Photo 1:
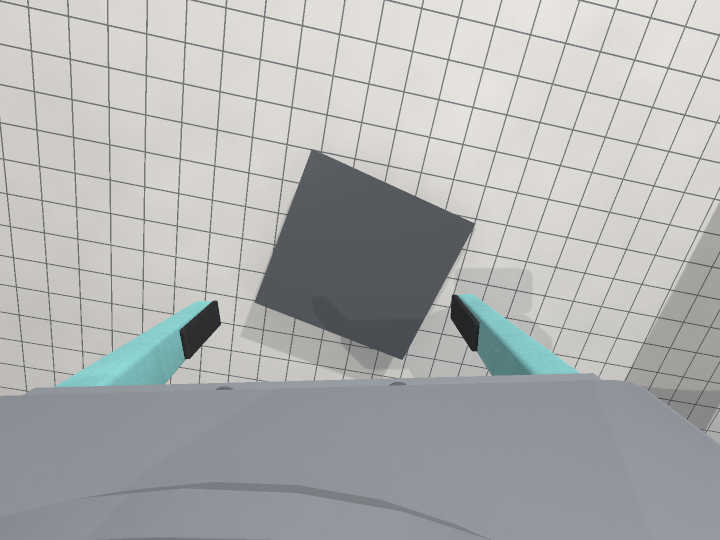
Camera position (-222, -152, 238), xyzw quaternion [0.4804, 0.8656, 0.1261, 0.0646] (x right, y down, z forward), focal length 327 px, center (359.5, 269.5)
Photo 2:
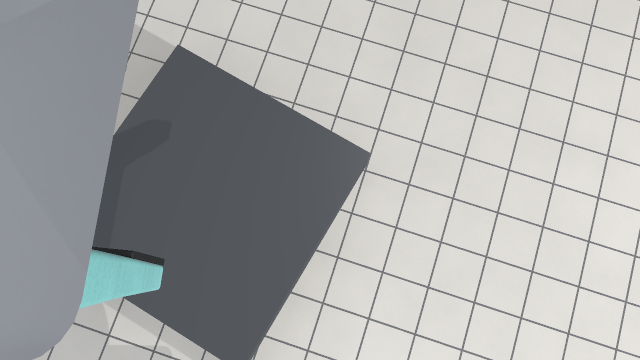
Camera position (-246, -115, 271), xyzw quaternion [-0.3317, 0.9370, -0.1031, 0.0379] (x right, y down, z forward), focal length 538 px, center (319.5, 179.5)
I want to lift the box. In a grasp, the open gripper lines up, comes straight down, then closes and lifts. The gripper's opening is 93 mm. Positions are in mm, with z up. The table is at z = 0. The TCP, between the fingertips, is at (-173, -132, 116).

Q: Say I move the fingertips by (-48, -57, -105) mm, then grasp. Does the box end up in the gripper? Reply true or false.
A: false

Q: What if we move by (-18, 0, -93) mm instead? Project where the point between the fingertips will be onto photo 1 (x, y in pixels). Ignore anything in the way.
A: (358, 232)

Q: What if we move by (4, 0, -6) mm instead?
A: (331, 310)

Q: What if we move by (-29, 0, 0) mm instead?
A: (374, 249)

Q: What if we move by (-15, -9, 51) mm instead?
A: (321, 324)
